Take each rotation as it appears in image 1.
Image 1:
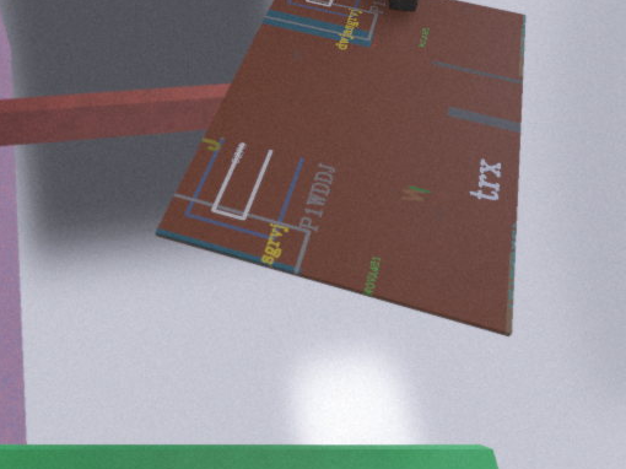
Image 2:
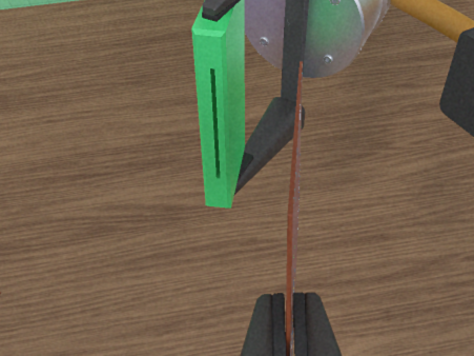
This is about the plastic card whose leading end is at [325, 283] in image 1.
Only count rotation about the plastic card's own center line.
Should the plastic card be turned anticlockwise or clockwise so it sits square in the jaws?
Clockwise
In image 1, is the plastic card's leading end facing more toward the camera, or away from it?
Toward
